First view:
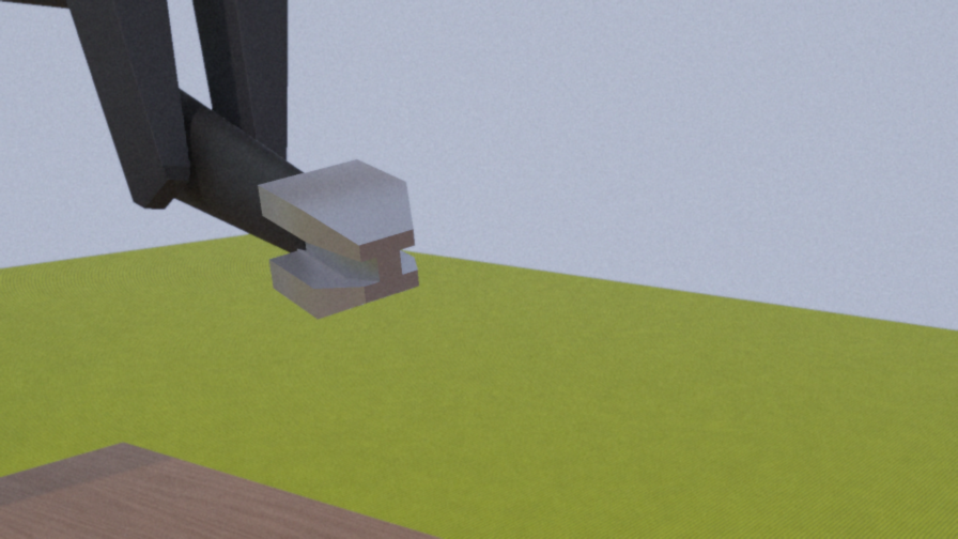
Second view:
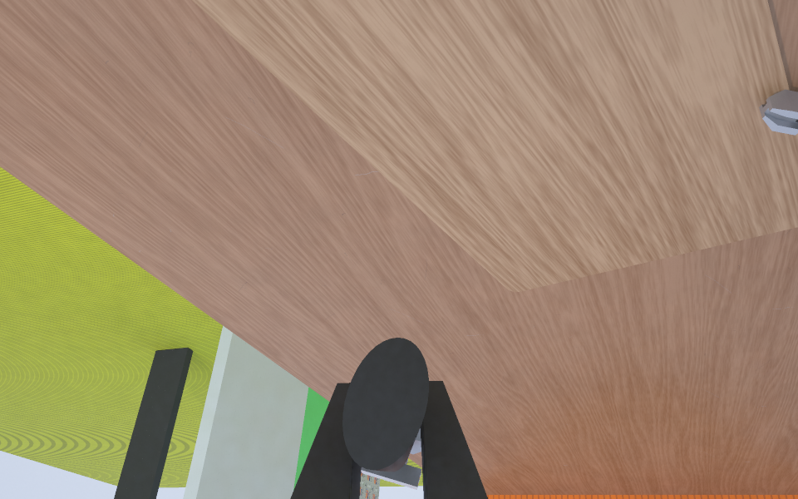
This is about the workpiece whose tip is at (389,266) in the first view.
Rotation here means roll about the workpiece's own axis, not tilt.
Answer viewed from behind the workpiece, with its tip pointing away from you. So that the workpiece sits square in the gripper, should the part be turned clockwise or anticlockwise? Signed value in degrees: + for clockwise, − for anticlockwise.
-17
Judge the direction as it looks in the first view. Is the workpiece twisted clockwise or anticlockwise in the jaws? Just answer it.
Anticlockwise
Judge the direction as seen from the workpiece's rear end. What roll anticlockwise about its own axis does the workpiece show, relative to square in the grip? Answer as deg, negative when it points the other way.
-17
